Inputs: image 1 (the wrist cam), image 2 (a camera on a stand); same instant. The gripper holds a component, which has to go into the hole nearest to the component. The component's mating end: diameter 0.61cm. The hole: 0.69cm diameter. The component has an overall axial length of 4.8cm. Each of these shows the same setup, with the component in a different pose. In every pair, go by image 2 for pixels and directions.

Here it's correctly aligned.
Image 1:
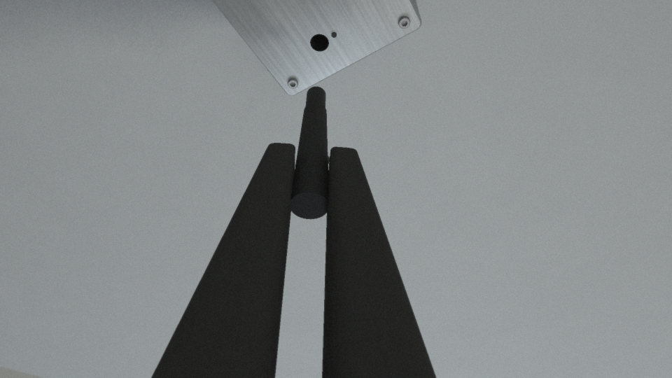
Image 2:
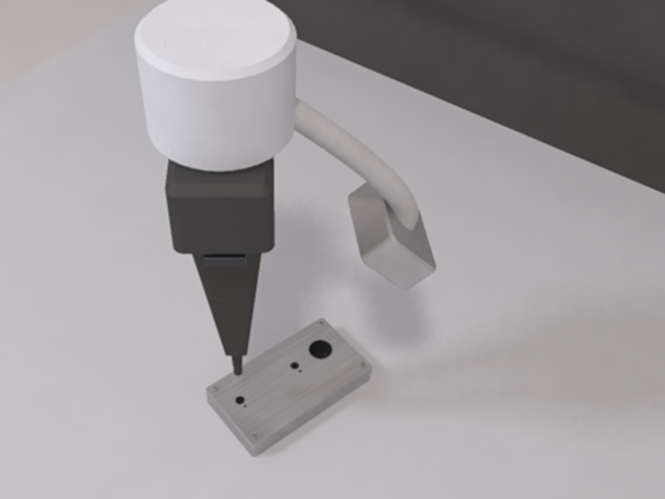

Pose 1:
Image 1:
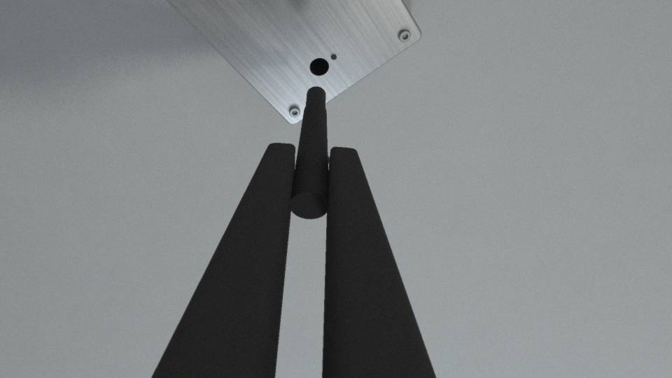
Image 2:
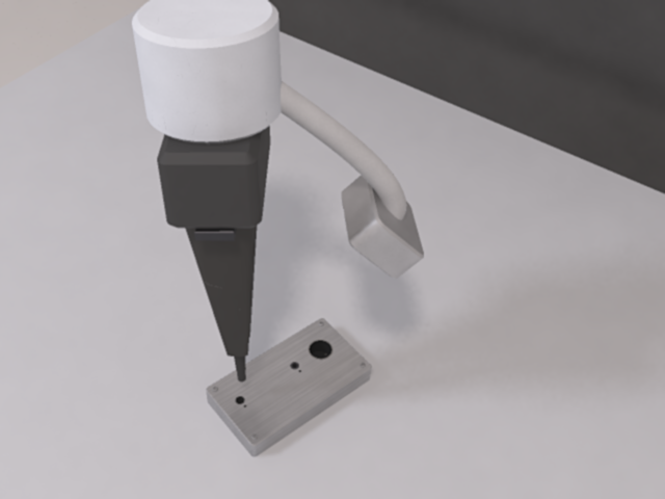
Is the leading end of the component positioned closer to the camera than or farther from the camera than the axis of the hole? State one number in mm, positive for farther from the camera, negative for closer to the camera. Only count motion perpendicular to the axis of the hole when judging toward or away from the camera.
3.1
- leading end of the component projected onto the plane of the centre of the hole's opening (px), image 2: (243, 396)
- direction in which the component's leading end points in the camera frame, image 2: [0.00, 0.78, 0.62]

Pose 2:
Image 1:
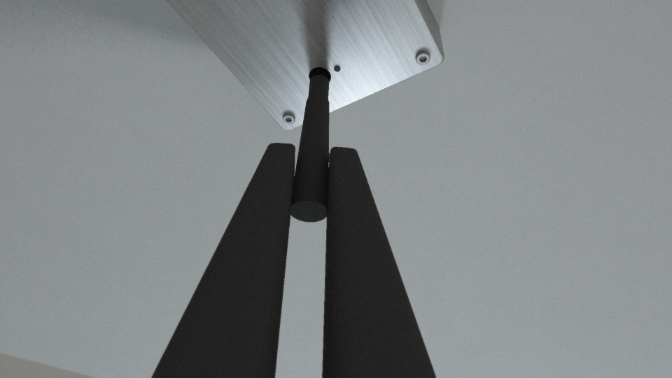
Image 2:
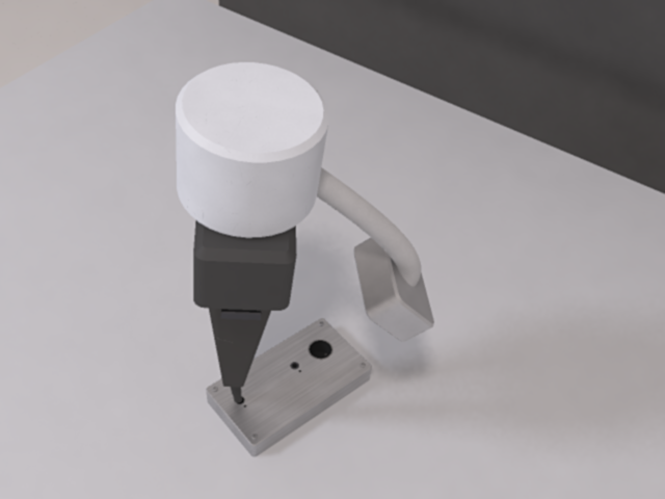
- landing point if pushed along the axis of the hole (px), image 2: (238, 400)
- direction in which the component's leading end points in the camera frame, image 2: [0.02, 0.67, 0.74]

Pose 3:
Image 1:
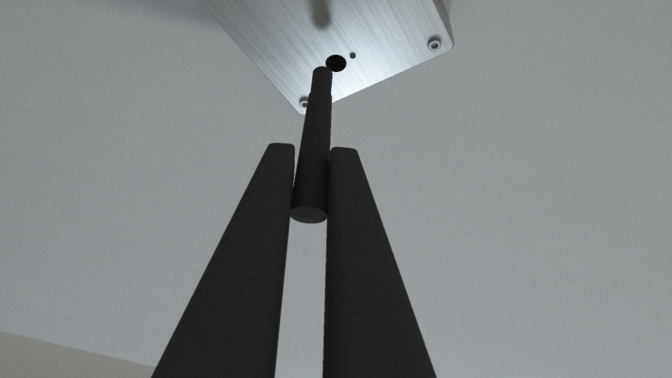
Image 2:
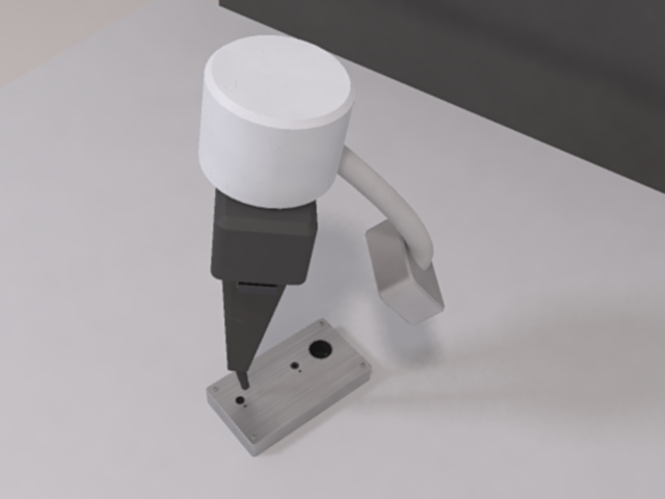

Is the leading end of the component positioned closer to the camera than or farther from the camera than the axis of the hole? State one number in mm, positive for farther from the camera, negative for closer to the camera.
3.7
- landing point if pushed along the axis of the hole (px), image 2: (246, 395)
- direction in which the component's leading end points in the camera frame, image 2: [0.09, 0.70, 0.71]
